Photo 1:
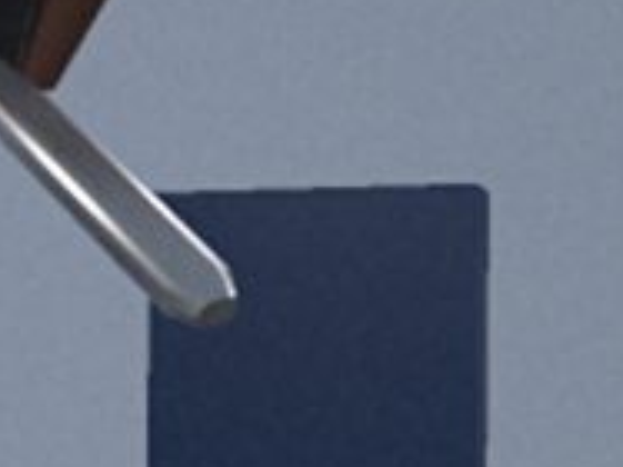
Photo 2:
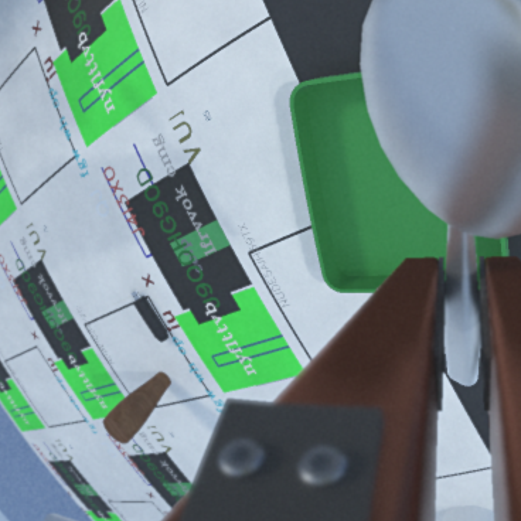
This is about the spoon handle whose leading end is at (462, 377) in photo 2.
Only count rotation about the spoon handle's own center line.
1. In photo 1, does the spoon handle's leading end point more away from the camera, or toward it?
Toward

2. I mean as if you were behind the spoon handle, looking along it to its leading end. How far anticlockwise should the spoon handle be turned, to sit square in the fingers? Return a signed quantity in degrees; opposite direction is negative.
30.9
